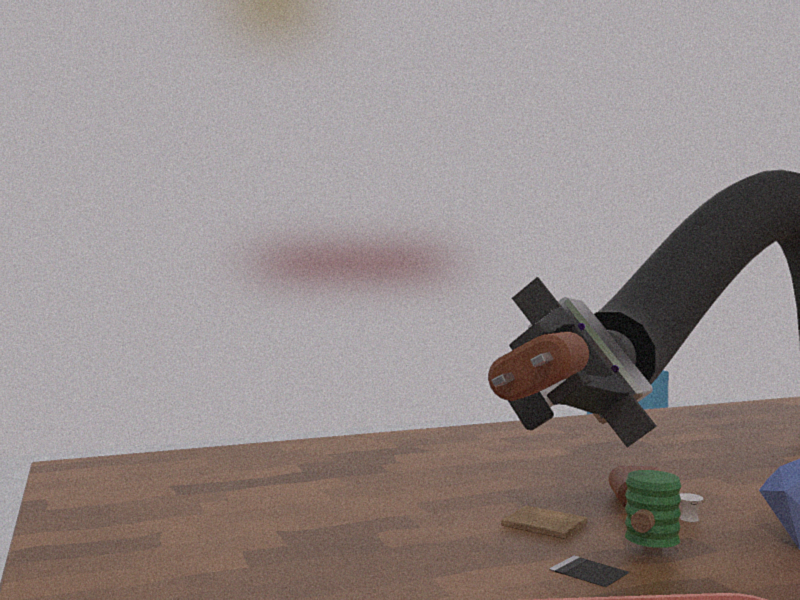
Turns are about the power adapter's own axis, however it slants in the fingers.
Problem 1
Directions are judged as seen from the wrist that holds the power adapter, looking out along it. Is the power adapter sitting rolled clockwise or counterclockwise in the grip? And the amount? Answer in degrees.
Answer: 10.7° counterclockwise
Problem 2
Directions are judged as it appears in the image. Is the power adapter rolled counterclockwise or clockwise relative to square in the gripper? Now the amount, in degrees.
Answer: 10.7° clockwise
